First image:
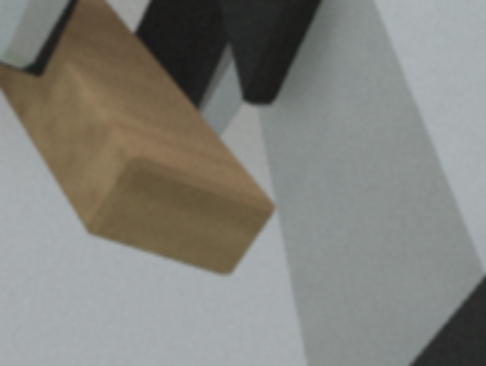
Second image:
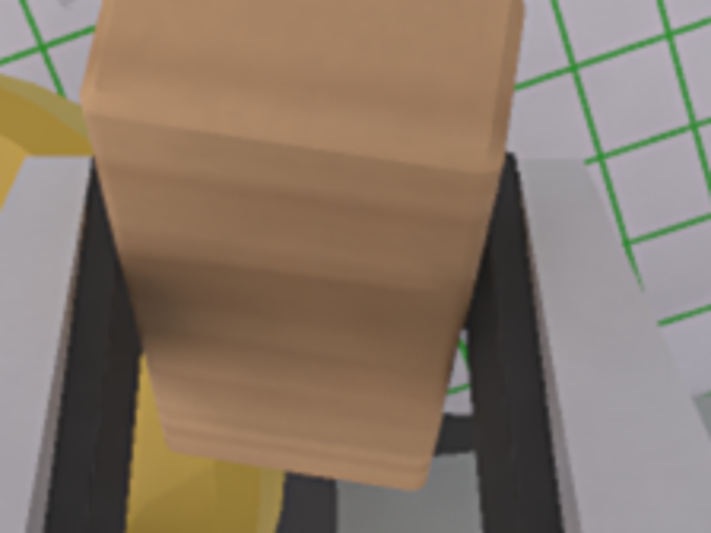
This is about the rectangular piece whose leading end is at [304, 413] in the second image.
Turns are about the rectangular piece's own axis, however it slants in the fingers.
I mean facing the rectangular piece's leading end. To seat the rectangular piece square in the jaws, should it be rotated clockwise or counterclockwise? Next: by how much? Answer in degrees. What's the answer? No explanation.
10° clockwise
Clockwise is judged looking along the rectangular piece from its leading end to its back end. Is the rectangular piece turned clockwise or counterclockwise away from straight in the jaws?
Counterclockwise
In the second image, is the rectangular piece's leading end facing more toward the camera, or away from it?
Away
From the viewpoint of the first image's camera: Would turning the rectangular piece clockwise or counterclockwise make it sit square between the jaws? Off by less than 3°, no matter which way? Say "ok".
Clockwise
